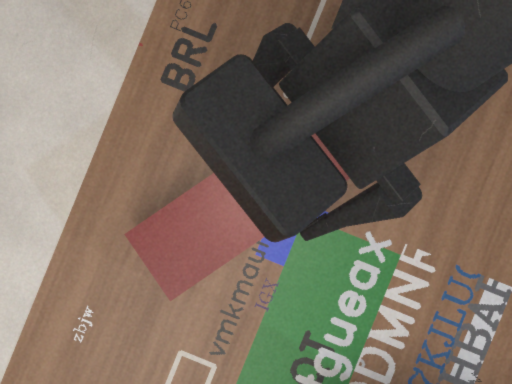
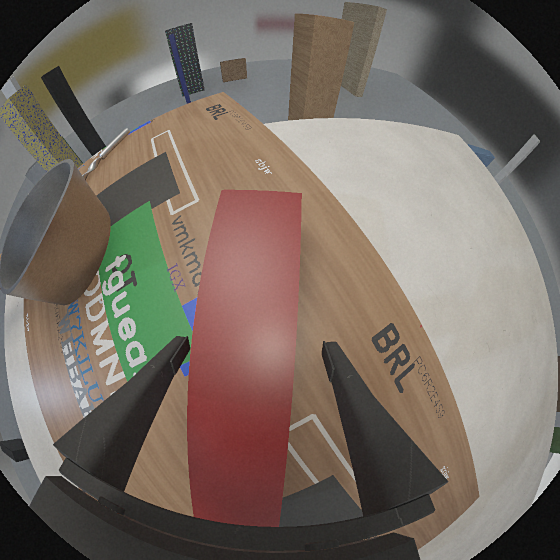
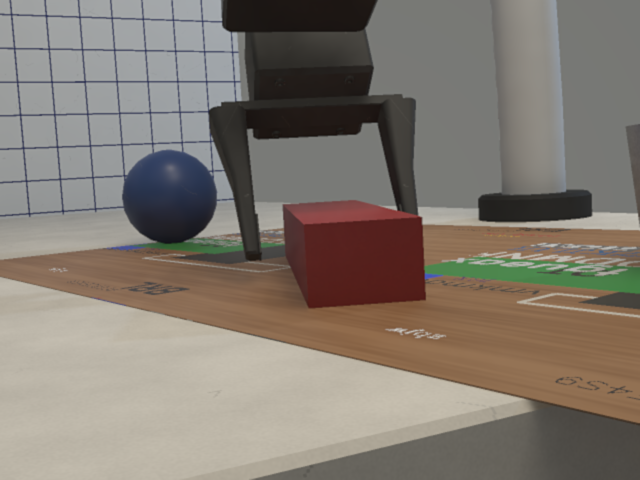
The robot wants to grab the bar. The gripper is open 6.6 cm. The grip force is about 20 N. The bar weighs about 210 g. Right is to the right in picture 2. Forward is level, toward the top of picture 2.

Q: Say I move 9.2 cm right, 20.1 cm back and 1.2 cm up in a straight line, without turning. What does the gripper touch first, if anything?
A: The bar
